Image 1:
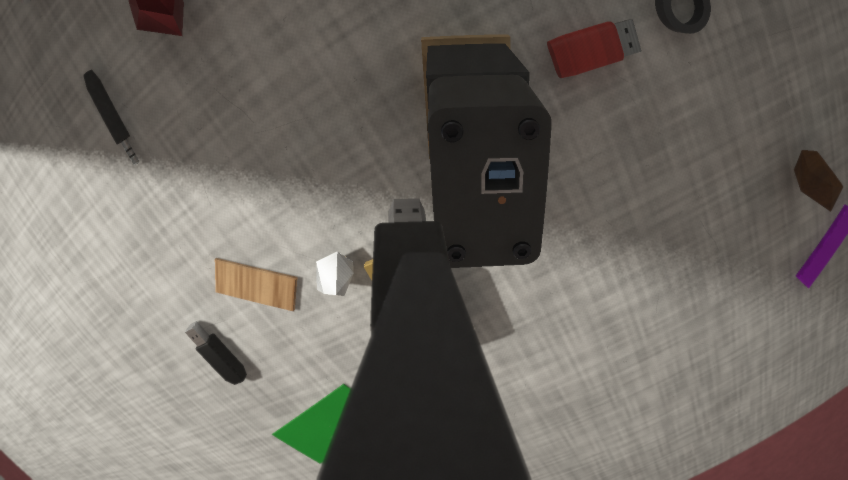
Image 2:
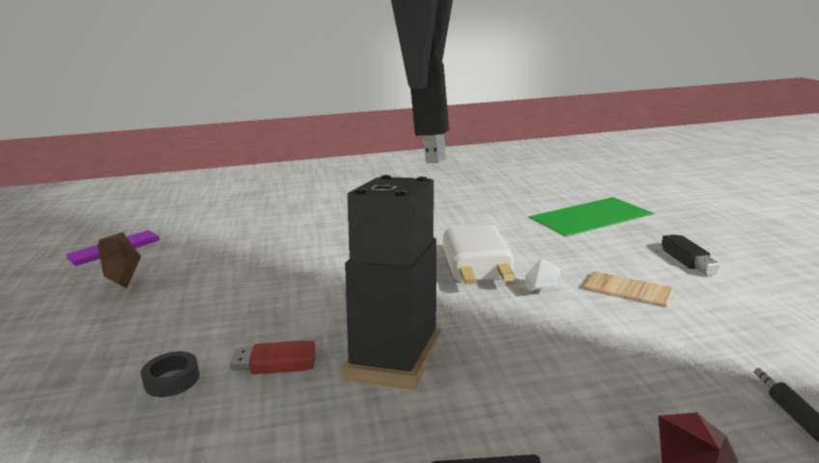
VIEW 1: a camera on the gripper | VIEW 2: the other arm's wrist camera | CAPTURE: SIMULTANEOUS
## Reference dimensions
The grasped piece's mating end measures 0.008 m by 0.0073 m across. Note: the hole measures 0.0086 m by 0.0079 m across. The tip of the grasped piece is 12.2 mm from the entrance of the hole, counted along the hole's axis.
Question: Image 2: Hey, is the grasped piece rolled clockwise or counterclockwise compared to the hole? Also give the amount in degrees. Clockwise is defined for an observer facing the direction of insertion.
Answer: Clockwise, 4°

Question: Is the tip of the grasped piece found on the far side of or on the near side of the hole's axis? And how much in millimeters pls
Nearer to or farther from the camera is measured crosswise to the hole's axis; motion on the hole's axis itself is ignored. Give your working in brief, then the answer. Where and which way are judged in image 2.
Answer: Image 2: tip at (434, 161), hole at (383, 187)
Image 1: tip at (406, 212), hole at (502, 175)
Let g be the gap along the axis, d the offset away from image 2's camera, and s the offset to the right in image 2
s ≈ 22.6 mm
In image 2 it looks 11.0 mm out along the axis: 0.98 g + 0.19 d - 0.01 s = 11.0
In image 1 it looks 1.8 mm out along the axis: 0.47 g + 0.88 d = 1.8
Solving: g = 12.3 mm, d = -4.5 mm
Answer: Near side, 4.5 mm

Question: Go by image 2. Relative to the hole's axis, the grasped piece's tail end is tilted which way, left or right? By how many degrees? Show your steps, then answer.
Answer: Tip at (434, 161)
30 mm back along its center line: (428, 90)
If it were straight, that would be at (435, 89)
The difference has a component of 6.9 px left
At about 2.41 px/mm, that's 6.9 / 2.41 = 2.9 mm
Its tail end leans asin(2.9 / 30) = 6° that way, so its tip points right
Answer: Left, 6°

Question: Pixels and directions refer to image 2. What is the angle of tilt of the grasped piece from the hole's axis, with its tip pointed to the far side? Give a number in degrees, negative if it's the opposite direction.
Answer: 1

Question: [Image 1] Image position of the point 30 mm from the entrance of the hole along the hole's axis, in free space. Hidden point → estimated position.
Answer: (523, 248)

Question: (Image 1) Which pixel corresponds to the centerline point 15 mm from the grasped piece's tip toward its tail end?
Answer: (409, 250)

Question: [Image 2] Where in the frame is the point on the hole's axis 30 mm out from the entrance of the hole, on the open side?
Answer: (381, 118)

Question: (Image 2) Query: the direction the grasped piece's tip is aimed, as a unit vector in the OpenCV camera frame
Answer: [0.10, 0.96, 0.28]

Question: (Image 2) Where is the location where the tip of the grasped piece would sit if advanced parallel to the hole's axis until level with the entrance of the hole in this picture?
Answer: (434, 189)

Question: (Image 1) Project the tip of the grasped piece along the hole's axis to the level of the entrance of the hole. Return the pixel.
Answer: (409, 186)

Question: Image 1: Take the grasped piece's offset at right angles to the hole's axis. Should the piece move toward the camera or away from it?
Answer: toward

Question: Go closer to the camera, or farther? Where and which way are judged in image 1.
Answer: Closer.
